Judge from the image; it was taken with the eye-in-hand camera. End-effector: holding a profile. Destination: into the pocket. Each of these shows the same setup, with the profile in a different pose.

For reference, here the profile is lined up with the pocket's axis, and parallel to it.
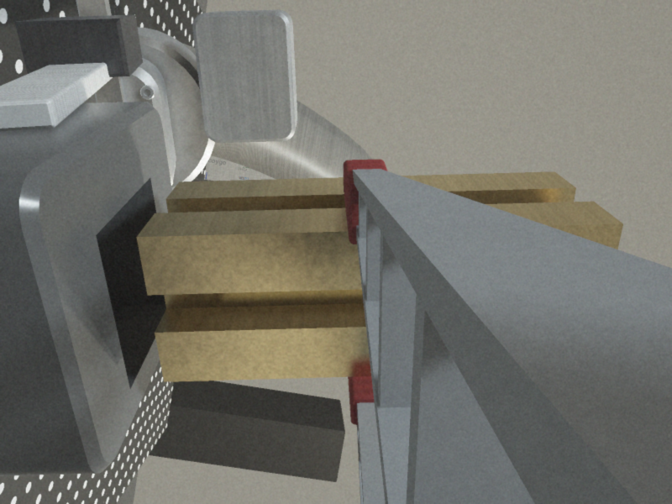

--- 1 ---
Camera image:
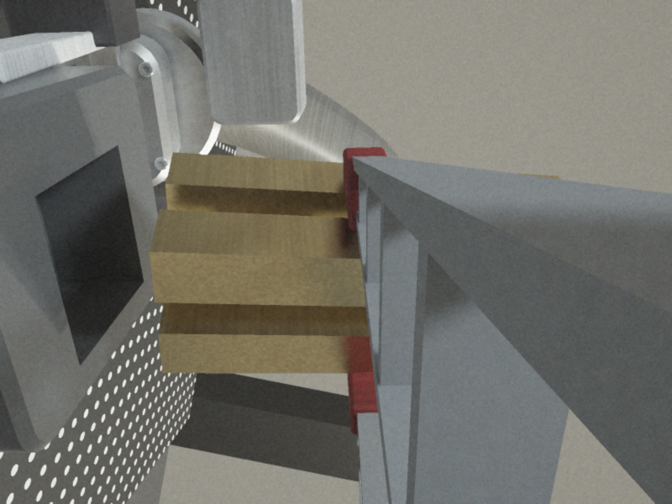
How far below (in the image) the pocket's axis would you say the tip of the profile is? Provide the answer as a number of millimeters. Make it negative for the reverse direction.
2.5
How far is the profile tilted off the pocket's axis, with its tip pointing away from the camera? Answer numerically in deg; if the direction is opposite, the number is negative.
-12
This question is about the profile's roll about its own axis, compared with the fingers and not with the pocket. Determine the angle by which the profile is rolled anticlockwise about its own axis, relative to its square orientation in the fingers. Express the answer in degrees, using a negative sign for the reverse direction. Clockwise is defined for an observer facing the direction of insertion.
16
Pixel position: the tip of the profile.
(167, 260)
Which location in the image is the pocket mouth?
(100, 247)

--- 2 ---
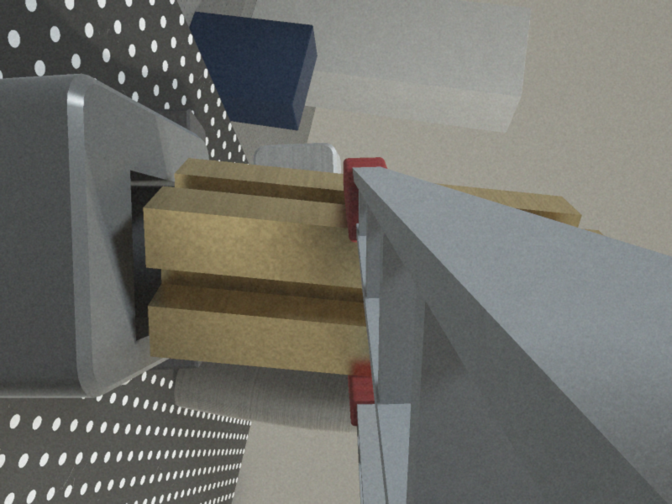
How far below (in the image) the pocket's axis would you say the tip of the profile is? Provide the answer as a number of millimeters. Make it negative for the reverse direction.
-0.5
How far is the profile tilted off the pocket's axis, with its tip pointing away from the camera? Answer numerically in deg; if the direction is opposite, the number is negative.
-8
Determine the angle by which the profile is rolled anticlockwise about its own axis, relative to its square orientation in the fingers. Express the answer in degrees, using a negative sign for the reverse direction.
0
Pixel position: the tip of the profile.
(170, 250)
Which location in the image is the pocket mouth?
(167, 253)

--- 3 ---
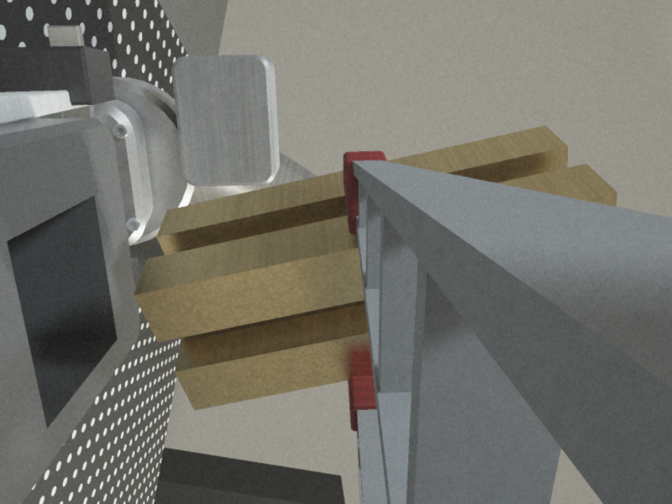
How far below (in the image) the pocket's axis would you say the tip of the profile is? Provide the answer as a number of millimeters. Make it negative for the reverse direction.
1.8
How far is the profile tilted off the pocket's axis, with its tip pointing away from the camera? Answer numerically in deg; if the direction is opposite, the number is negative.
5
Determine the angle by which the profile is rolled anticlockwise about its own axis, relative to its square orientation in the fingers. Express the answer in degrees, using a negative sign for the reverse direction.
8
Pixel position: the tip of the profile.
(180, 306)
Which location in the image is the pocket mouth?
(73, 300)

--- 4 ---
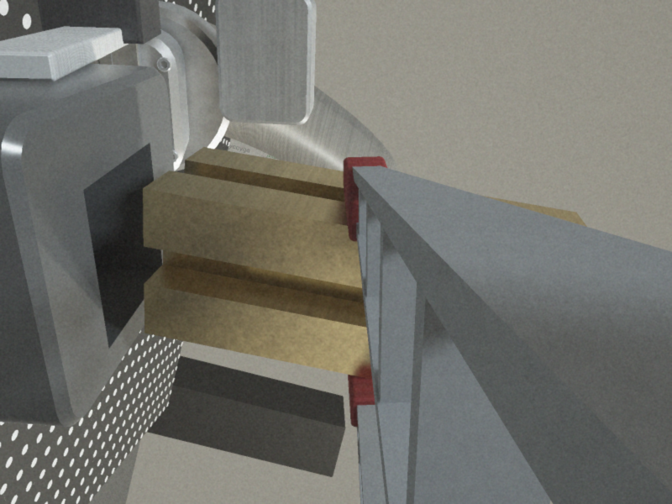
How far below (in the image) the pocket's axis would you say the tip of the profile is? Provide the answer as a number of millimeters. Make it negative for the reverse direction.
-1.5
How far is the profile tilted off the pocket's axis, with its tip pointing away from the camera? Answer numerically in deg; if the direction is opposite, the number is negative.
3
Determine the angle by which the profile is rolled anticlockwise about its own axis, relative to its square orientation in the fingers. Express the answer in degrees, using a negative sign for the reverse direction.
-1
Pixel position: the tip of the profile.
(176, 234)
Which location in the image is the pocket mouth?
(130, 238)

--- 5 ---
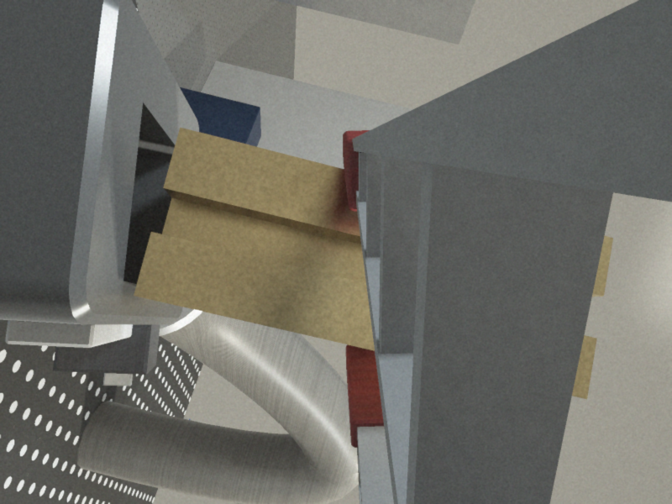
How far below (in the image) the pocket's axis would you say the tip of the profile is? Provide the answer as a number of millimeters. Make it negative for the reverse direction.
2.8
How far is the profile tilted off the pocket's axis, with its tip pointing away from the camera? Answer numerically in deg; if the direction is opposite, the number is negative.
-3
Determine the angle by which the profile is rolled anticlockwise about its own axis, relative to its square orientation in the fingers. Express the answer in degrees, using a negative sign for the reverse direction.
-32
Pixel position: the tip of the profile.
(172, 223)
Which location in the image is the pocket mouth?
(158, 208)

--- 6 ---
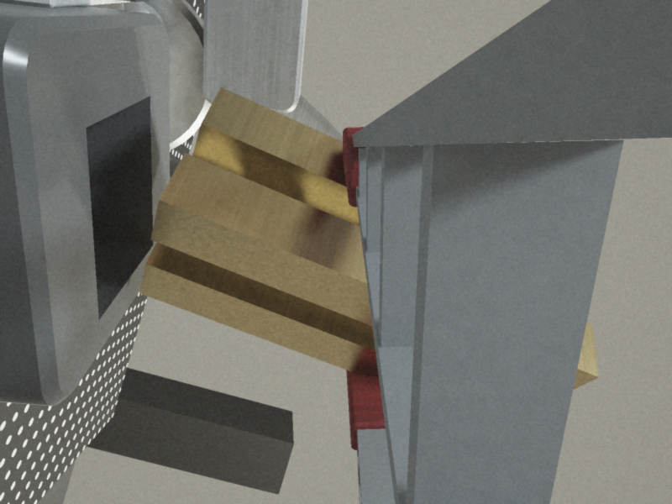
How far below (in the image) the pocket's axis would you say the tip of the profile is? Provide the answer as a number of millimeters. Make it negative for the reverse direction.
-2.2
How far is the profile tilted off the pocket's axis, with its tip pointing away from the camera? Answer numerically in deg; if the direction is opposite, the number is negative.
-6
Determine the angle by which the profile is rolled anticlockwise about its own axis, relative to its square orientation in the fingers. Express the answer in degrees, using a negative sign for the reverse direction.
28
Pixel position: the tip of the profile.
(179, 192)
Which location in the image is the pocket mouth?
(126, 198)

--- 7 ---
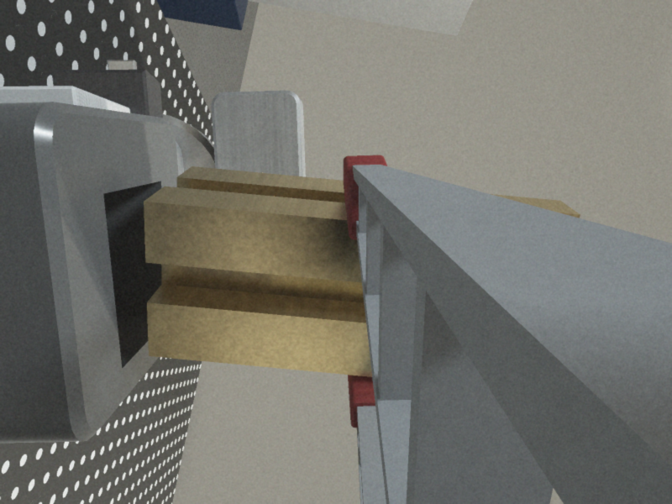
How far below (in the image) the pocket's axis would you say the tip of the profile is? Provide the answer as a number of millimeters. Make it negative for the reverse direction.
-2.0
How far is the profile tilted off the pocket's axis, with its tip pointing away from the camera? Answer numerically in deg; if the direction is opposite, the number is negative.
-1
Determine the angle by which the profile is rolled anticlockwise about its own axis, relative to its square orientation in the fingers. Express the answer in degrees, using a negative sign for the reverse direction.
-5
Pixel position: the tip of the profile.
(171, 253)
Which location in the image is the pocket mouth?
(143, 264)
